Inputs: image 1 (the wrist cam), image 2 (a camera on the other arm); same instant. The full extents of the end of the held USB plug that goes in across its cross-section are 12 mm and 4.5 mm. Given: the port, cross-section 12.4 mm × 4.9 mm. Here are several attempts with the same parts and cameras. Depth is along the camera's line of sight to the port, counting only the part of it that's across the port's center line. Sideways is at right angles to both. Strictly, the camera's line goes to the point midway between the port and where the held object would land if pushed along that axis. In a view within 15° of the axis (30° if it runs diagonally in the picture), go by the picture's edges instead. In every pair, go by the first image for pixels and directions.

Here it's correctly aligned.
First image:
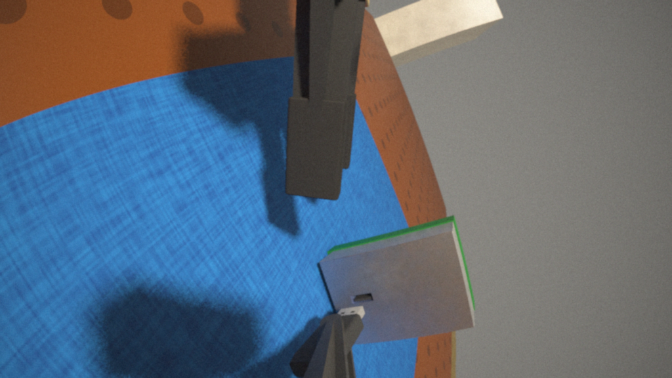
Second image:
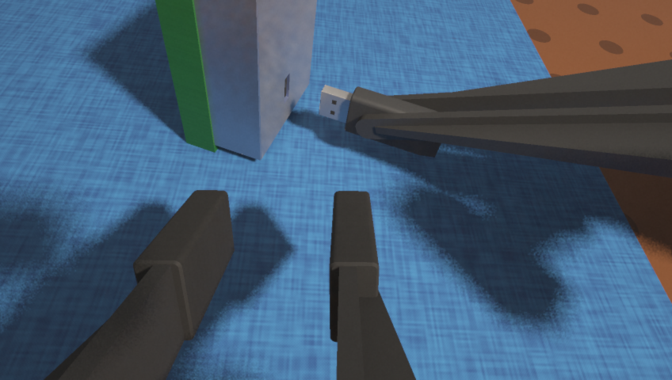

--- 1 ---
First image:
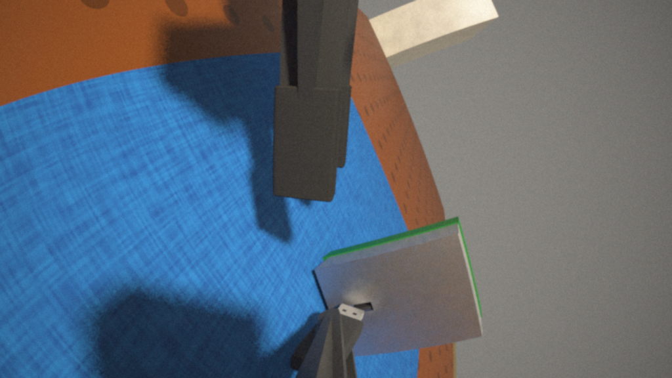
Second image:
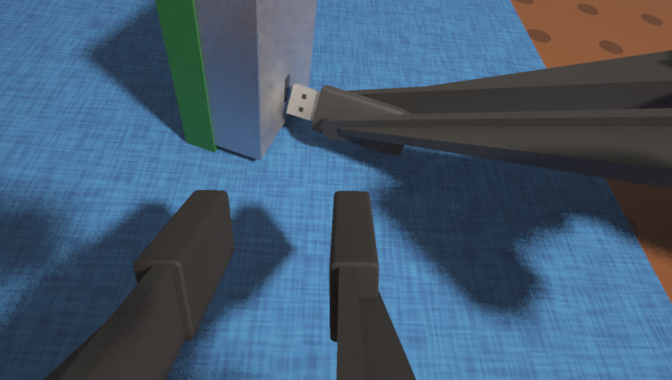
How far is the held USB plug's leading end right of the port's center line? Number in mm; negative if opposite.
-3
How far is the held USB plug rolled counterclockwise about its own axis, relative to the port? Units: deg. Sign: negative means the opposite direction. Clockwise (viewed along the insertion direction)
-30
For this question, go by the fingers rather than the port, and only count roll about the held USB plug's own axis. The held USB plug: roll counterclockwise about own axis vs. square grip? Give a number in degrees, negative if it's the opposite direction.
-29
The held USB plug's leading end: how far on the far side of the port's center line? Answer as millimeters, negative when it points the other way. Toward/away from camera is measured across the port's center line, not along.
3
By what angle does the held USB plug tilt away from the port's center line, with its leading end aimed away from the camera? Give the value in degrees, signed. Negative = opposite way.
0
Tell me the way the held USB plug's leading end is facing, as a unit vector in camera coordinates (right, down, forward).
[0.36, -0.11, 0.93]
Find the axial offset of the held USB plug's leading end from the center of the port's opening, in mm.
2

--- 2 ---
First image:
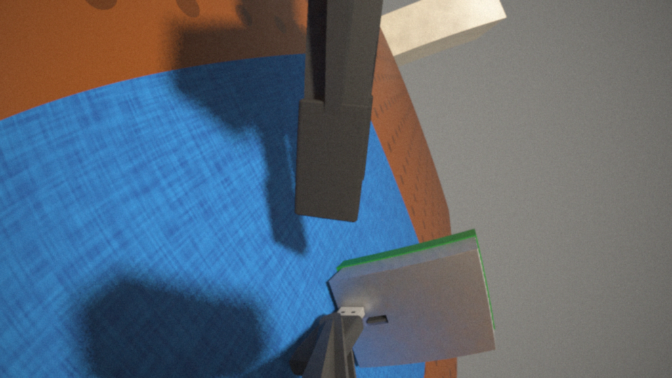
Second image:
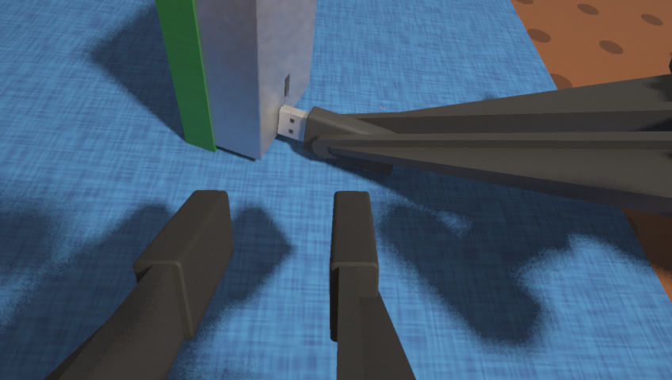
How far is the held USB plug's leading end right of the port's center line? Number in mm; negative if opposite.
-12
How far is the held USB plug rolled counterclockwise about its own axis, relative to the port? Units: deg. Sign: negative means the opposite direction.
-7
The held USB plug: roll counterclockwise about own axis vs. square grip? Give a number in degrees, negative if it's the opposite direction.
-7
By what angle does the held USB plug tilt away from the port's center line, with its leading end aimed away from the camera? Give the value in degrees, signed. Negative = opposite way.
0
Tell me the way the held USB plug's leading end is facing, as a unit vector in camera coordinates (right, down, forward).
[0.37, -0.12, 0.92]
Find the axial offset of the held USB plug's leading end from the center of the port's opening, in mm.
1
